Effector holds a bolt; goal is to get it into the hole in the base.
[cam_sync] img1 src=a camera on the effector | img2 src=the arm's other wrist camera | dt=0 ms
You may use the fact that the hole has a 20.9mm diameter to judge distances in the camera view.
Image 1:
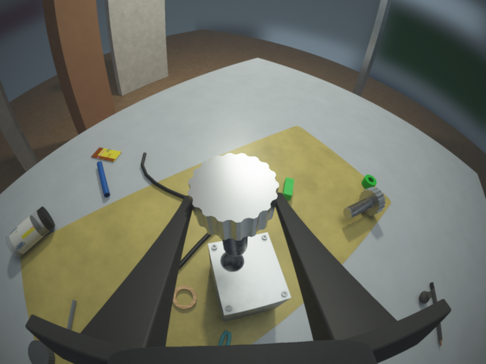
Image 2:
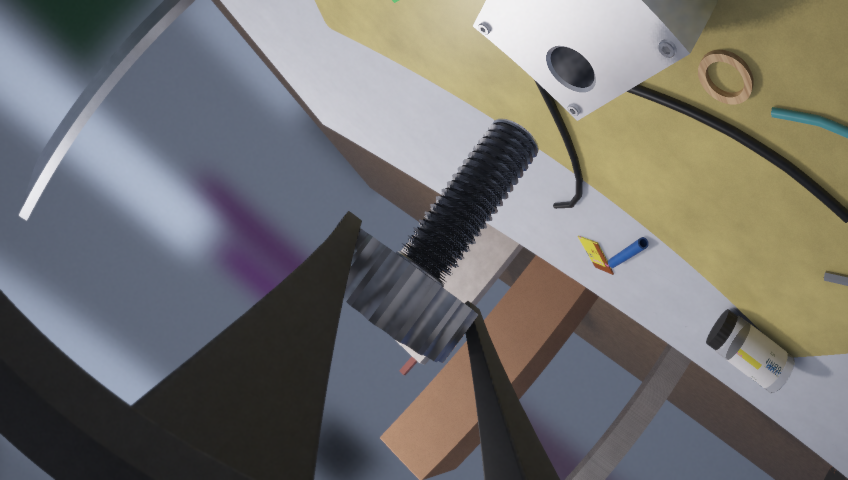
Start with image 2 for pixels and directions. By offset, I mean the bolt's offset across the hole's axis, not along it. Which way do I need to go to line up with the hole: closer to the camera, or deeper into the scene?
Deeper into the scene.
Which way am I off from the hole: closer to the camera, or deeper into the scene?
Closer to the camera.
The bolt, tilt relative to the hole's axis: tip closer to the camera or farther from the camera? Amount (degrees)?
Closer, 1.3°
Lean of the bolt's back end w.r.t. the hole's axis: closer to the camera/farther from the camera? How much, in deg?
Farther, 1.3°
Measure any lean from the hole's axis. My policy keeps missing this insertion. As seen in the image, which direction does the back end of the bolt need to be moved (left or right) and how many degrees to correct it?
Left, 4.5 degrees
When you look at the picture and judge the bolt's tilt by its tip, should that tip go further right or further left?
The tip should go further right.
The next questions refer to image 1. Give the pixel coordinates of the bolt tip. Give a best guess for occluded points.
[235, 245]
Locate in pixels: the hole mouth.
[232, 260]
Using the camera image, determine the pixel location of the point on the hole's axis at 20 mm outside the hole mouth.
[233, 253]
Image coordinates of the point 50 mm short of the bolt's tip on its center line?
[234, 212]
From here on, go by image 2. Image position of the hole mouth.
[570, 69]
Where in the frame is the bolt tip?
[516, 136]
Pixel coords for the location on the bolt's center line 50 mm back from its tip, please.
[433, 250]
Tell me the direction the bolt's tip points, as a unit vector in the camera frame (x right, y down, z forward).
[0.59, -0.80, 0.09]
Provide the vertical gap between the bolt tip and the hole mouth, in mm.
42 mm
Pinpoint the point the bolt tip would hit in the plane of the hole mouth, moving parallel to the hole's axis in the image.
[575, 67]
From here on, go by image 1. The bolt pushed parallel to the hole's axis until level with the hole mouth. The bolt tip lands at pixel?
[232, 263]
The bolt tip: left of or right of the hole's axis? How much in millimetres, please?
Right, 1 mm
